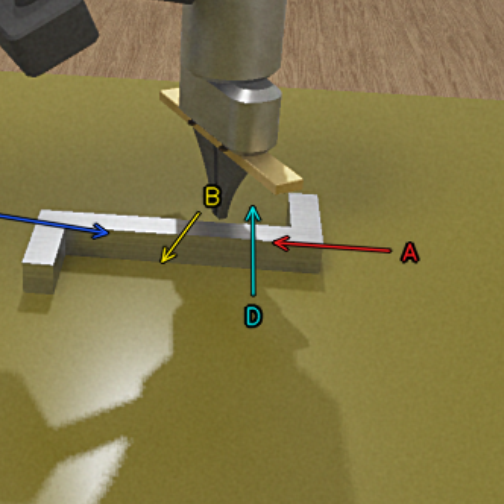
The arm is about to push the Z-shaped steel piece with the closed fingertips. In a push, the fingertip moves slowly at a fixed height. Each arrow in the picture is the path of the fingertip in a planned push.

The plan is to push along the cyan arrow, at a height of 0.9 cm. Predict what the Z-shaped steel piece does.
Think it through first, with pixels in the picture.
The push goes from [253, 294] to [252, 207].
In the picture, it goes mostly up.
The center of mass is at [177, 241].
The push's line passes right of the center of mass.
Pushing up, right of the center of mass, turns it counterclockwise.
Answer: It slides, and turns counterclockwise by about 35° (seen from above).
